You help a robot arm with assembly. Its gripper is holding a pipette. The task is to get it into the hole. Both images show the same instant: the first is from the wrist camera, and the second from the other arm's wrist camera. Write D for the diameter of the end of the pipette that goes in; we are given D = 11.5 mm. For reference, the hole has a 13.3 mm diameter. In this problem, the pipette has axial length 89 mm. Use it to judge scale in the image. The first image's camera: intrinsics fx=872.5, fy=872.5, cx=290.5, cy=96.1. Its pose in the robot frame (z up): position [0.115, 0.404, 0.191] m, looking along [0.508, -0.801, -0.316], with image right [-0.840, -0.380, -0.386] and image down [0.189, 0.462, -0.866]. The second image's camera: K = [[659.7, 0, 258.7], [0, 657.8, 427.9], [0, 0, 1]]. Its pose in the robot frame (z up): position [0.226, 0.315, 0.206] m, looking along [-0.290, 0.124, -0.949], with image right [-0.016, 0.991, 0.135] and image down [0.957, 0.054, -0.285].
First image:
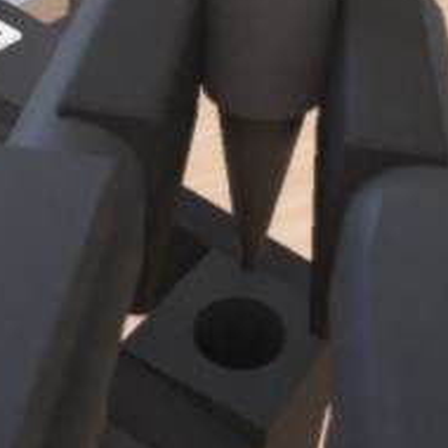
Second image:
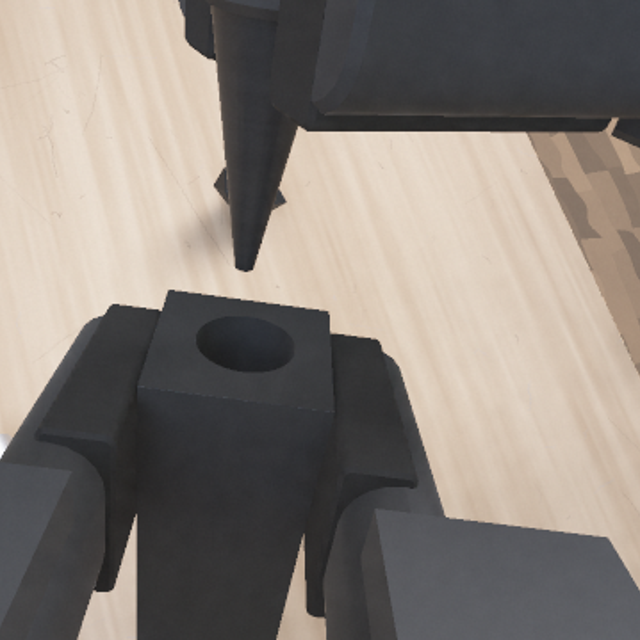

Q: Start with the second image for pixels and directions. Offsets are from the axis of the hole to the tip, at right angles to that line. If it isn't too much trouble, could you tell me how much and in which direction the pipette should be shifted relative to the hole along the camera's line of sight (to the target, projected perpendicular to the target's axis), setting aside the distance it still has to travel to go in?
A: 0.7 mm away from the camera
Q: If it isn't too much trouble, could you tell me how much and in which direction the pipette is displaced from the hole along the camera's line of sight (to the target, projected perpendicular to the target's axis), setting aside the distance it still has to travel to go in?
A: 0.7 mm toward the camera
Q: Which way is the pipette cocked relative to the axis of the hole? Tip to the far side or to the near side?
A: Far side
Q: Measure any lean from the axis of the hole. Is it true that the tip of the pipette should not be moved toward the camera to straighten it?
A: No
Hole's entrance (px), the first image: [239, 332]
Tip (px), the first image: [248, 266]
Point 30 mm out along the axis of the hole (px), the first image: [261, 162]
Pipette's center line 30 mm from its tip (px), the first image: [264, 73]
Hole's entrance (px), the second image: [245, 342]
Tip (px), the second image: [244, 266]
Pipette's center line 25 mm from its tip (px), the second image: [269, 32]
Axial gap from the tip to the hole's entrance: 11.2 mm
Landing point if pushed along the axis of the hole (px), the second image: [235, 344]
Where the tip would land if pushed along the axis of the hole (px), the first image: [240, 323]
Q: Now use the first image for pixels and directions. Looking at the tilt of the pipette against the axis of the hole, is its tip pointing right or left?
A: Right
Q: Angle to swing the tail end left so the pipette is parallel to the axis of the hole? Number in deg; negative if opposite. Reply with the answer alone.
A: -2
